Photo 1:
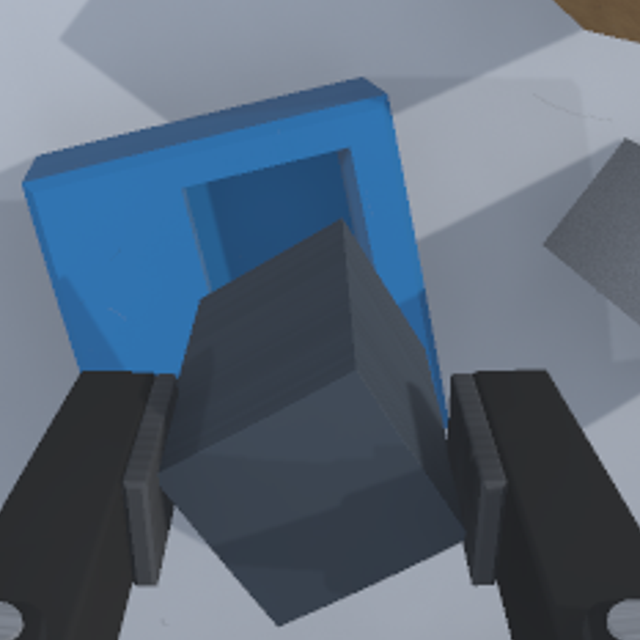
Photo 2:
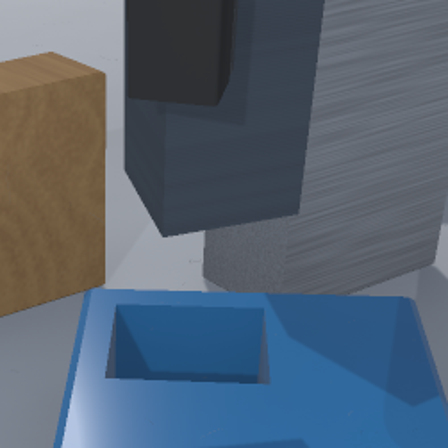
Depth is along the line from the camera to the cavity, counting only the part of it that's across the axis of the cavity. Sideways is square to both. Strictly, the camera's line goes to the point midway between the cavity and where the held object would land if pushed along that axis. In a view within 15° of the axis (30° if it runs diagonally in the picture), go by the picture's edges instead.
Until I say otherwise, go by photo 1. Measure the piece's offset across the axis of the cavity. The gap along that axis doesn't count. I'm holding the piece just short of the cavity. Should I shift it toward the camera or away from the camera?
I should shift it toward the camera.
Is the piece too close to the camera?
No.
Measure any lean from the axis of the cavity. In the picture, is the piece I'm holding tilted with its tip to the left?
No
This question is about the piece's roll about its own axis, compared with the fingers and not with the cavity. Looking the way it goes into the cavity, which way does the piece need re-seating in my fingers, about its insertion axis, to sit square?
Clockwise
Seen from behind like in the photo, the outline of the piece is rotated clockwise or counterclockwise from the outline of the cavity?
counterclockwise
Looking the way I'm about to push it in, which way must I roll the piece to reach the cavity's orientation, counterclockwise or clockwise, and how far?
Clockwise, 19.4°.
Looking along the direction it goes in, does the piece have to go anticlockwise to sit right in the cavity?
No
